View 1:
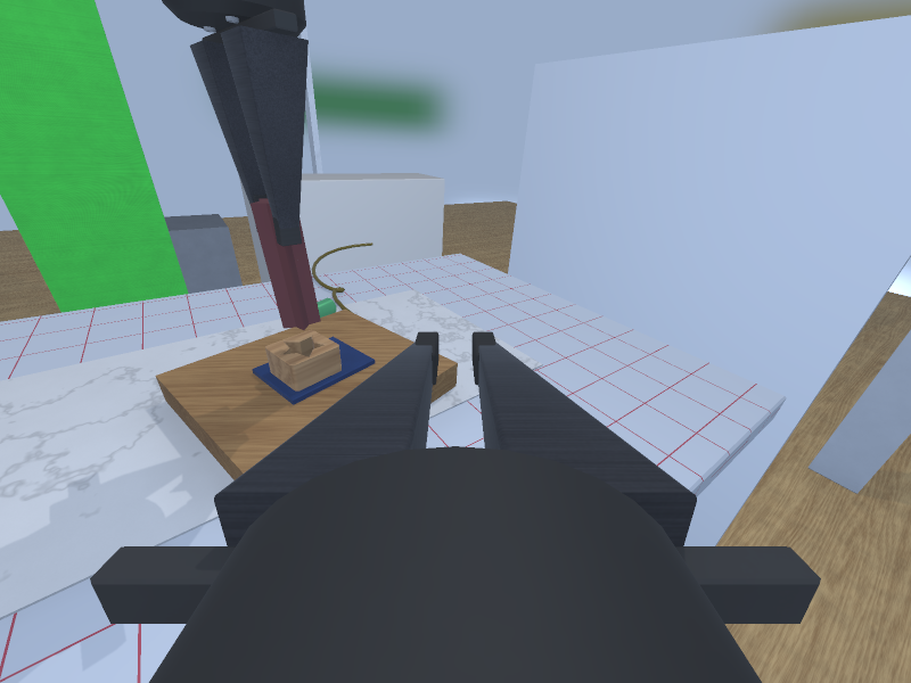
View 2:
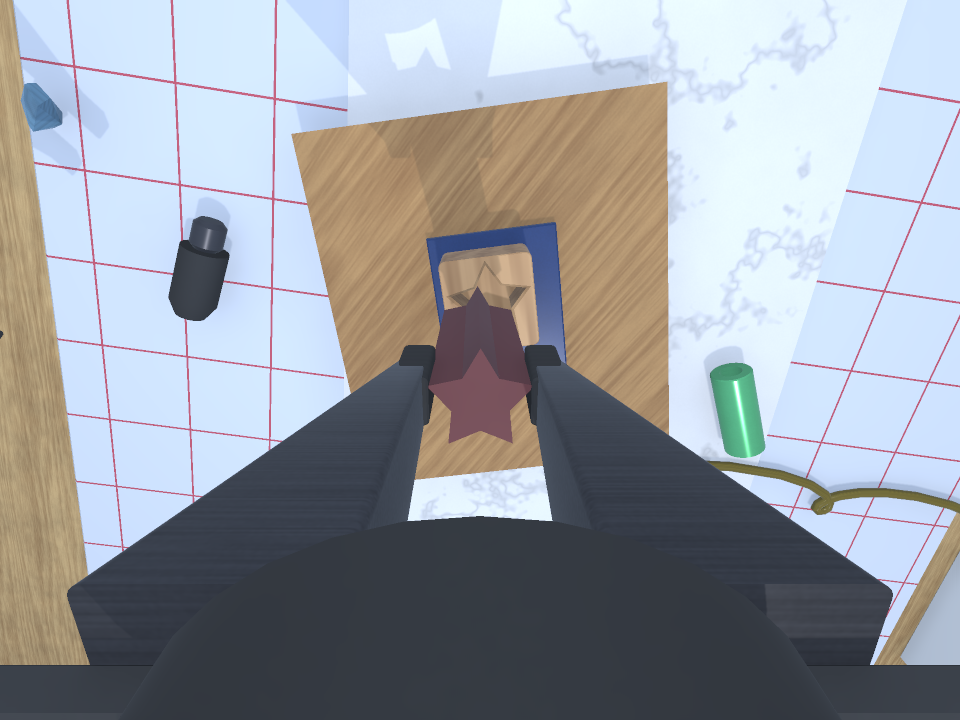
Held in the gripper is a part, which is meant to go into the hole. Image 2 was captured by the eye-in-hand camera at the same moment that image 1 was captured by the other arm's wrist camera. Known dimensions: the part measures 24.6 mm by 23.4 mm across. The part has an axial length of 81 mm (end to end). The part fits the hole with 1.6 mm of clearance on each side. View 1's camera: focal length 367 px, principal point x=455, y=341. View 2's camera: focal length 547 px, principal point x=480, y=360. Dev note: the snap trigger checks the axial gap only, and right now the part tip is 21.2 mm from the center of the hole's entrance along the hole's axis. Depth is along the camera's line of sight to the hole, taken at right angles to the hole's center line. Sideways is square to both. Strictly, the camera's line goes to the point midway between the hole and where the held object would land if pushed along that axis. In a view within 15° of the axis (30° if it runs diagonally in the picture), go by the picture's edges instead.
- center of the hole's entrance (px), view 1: x=302, y=345
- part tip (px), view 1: x=301, y=322
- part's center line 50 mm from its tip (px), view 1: x=285, y=252
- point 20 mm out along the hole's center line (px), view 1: x=298, y=321
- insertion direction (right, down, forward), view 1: [-0.06, 0.87, 0.49]
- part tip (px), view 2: x=477, y=320
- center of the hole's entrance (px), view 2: x=489, y=304
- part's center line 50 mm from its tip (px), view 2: x=479, y=361
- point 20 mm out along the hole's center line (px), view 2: x=490, y=318
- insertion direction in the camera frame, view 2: [0.00, -0.35, 0.94]
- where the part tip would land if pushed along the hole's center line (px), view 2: x=477, y=305
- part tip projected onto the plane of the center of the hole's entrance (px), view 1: x=306, y=348
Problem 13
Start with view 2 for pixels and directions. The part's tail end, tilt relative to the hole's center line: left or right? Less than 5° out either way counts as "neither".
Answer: neither
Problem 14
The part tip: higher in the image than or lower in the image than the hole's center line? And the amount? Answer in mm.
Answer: lower, 0.4 mm
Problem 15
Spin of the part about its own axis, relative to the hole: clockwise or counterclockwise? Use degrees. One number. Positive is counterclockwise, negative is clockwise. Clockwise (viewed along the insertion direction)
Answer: -7.2
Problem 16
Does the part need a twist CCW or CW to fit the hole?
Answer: It needs a 7.2° twist CCW.
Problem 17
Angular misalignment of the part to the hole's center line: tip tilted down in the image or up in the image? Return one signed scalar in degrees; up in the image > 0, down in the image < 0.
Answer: -3.1
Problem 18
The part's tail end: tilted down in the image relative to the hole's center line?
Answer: no
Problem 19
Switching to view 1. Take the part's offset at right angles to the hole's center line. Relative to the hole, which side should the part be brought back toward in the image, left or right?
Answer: Left
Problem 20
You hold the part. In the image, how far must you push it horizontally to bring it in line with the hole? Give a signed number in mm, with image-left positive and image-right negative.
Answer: +2.1 mm
